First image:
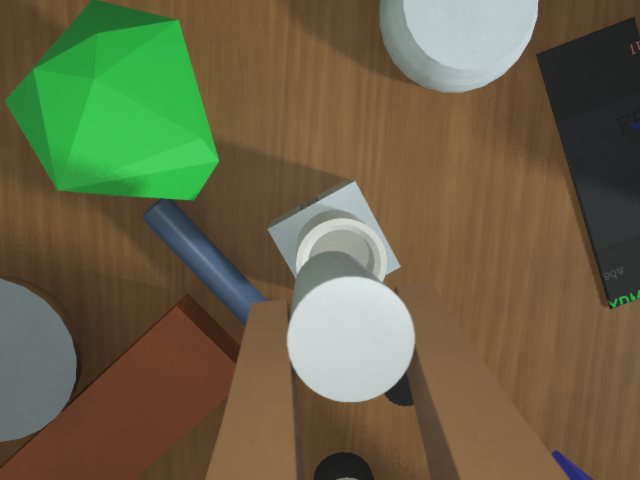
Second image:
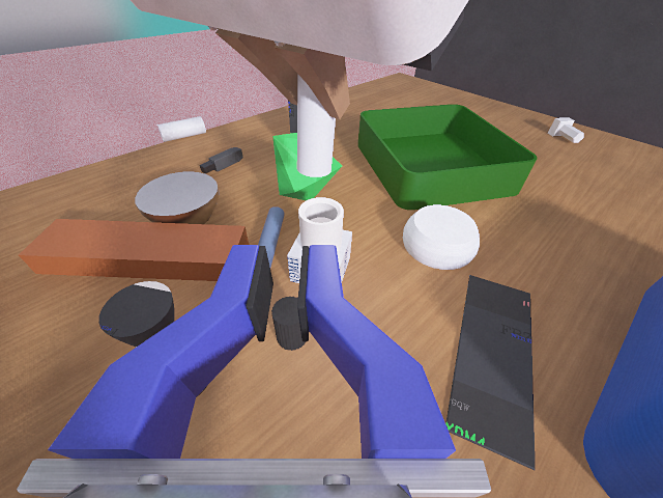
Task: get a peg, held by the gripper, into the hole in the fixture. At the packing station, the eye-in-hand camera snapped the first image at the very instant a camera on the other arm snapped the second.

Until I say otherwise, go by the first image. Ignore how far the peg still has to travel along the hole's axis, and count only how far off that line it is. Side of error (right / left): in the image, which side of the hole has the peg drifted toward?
Left
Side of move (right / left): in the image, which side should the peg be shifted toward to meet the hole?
Right
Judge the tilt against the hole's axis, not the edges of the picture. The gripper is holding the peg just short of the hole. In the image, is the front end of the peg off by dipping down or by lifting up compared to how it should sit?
down
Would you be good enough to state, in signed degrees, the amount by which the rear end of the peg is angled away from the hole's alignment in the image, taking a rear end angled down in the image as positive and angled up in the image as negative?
-5°
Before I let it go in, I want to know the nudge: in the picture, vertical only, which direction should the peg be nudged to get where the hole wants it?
Up
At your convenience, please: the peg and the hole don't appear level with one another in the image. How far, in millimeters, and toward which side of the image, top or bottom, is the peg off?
Toward the bottom, 0.9 mm
